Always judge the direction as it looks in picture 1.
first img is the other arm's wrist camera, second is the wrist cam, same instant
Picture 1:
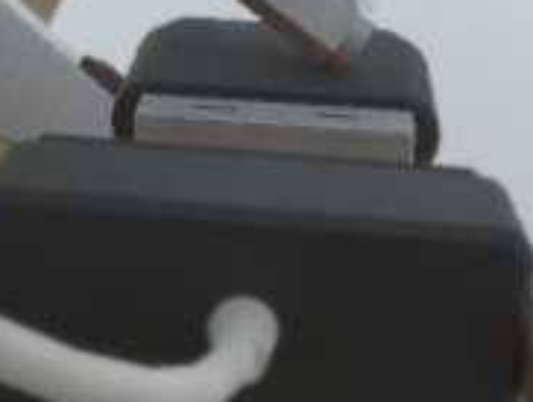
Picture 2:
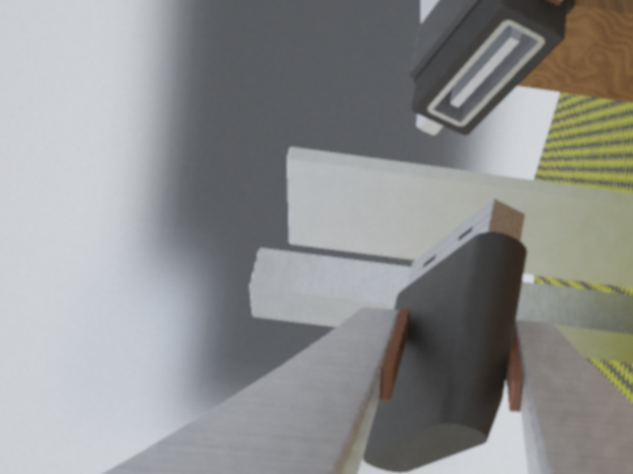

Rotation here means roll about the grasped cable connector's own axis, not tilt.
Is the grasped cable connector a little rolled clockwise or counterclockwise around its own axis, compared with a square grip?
Counterclockwise
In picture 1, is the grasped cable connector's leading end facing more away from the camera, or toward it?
Toward
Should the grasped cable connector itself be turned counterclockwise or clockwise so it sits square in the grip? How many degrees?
Clockwise, 29°
